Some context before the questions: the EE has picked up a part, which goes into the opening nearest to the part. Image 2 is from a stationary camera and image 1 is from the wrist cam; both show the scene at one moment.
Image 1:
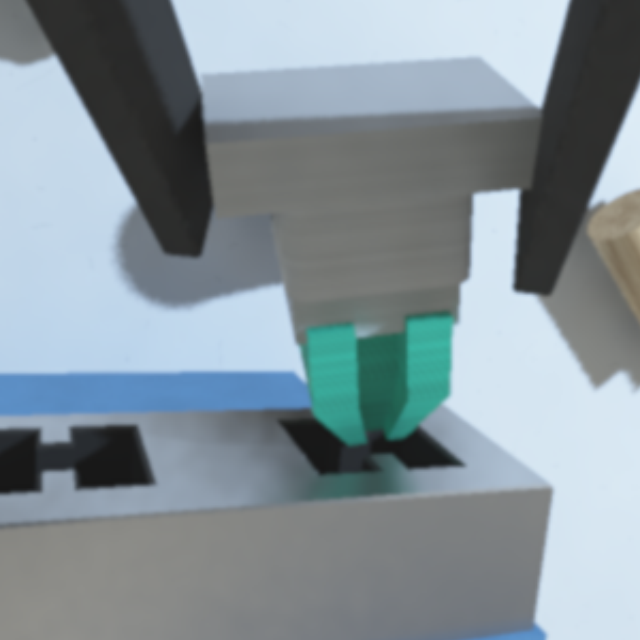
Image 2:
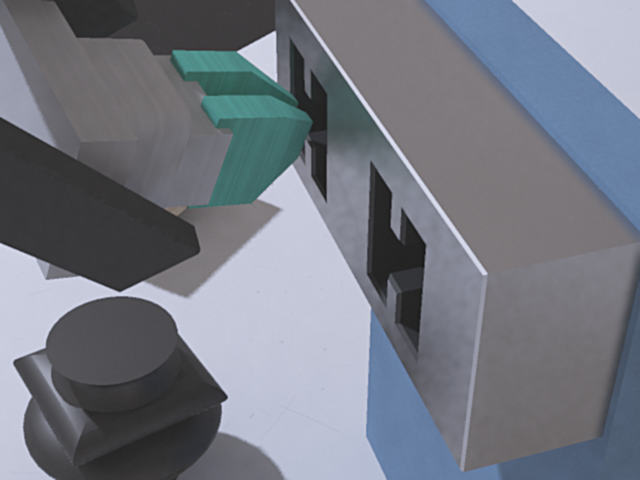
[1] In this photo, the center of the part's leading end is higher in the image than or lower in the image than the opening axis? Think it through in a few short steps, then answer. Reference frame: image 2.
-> Tip at (294, 126), opening at (307, 119)
Gap along the axis ≈ 2.6 mm
Pushed straight in, it lands at (306, 124)
Its miss has a component of 4.7 px down in the image
Scale that way ≈ 4.66 px/mm
Offset = 4.7 / 4.66 = 1.0 mm
=> Lower
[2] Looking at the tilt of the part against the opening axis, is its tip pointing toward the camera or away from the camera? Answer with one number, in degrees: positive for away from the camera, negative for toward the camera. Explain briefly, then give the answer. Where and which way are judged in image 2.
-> If it were straight, the part would be seen about 76° from end-on
It's seen about 56° from end-on
Its tail end leans 76 - 56 = 20° toward the camera, so its tip points away from the camera
=> 20
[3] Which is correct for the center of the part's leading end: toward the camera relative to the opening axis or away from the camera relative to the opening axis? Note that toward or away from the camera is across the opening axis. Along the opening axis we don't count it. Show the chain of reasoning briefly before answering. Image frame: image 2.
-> Image 2: tip at (294, 126), opening at (307, 119)
Image 1: tip at (371, 424), opening at (367, 441)
Let g be the gap along the axis, d the offset away from image 2's camera, and s the offset downward in image 2
s ≈ 1.0 mm
In image 2 it looks 3.0 mm out along the axis: 0.97 g + 0.25 d = 3.0
In image 1 it looks 0.4 mm across the axis (right is positive): 0.58 d - 0.82 s = 0.4
Solving: g = 2.6 mm, d = 2.1 mm
=> Away
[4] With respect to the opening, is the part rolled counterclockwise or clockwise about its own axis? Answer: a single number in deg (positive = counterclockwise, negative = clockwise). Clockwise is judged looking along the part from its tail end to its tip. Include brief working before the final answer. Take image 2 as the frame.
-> Across its tip, its midline runs from (287, 144) to (302, 107)
Matched to the opening, that would run from (289, 146) to (300, 105)
So it's rolled about 9° clockwise
=> -9
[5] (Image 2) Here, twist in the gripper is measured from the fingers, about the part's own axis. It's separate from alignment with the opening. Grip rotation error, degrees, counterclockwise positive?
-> +18°
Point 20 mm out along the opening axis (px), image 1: (378, 332)
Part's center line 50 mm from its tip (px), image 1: (364, 162)
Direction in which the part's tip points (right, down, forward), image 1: [0.00, 0.86, 0.51]
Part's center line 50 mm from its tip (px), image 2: (75, 132)
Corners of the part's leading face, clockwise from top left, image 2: (291, 94), (312, 121), (297, 158), (277, 130)
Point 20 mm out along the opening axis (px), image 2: (217, 134)
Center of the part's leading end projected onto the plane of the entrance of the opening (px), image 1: (370, 437)
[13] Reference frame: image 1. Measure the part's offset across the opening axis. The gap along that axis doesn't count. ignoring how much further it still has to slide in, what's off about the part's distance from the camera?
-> it's too far
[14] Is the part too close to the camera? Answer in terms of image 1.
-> No.
